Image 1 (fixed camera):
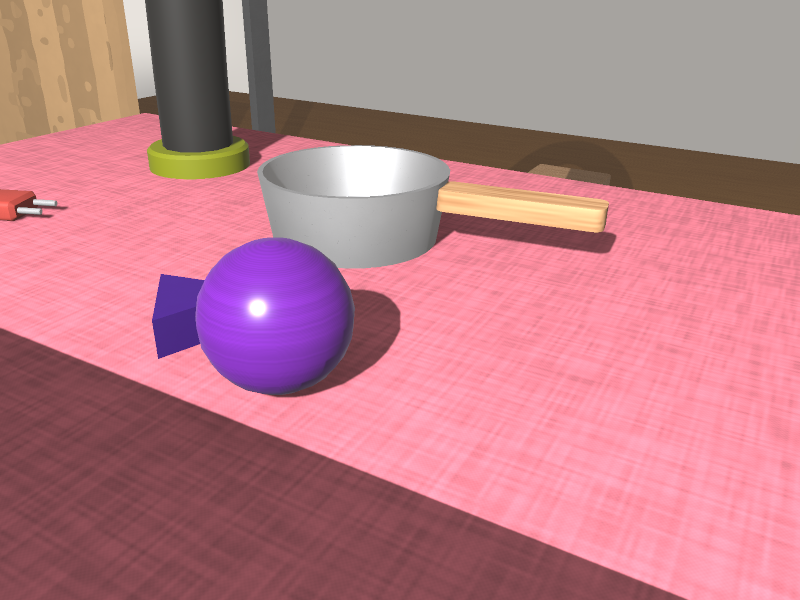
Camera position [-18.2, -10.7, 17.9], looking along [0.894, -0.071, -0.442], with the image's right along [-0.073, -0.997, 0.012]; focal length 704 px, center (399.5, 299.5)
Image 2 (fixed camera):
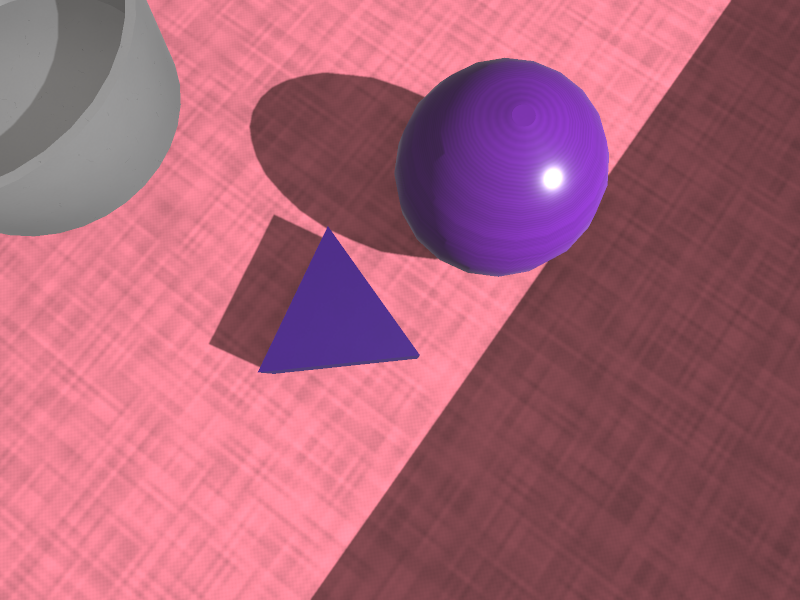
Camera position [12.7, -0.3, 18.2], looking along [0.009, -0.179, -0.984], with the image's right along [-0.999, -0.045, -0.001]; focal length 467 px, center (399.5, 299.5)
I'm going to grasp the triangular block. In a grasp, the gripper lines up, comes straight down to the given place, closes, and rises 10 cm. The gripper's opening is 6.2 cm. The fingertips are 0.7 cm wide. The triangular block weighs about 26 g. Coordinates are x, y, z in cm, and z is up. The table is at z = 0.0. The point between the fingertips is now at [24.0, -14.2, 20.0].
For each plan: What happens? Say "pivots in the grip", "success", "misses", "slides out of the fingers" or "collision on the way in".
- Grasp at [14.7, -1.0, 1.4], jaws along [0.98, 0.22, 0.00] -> success
